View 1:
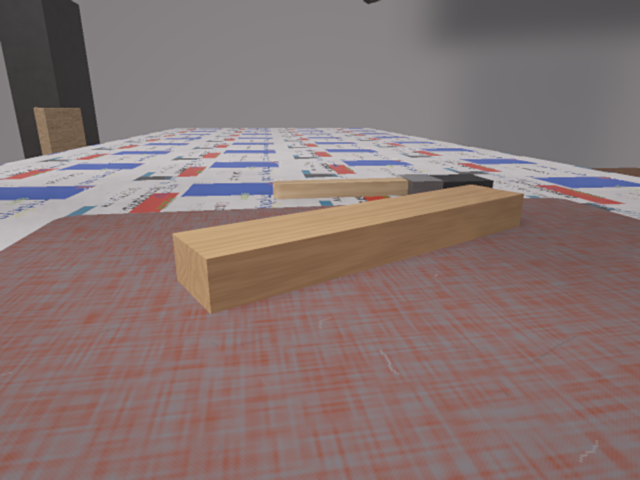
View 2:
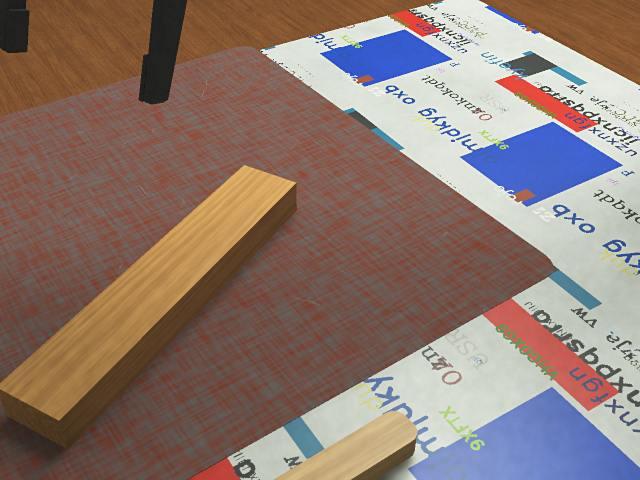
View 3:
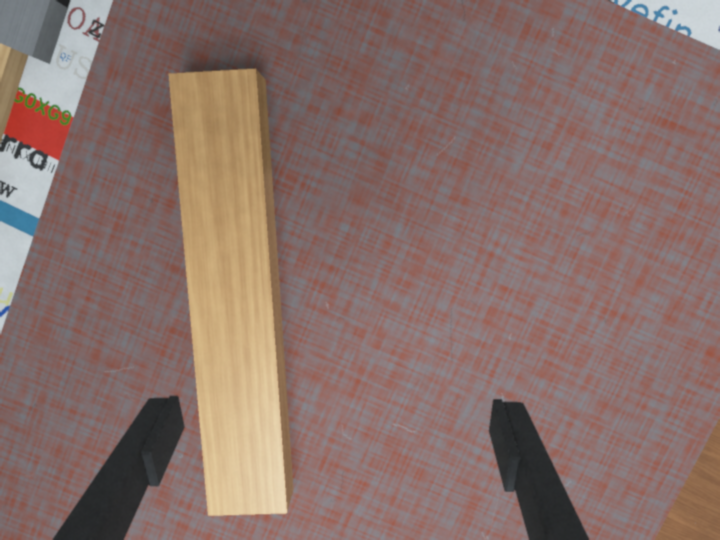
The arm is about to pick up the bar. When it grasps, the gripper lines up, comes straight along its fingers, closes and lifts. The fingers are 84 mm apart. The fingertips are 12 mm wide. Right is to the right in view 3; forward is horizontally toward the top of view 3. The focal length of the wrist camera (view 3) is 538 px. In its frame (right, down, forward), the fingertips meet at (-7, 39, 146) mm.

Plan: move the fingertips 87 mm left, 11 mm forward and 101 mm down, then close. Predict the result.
A finger hits the bar on the way in.
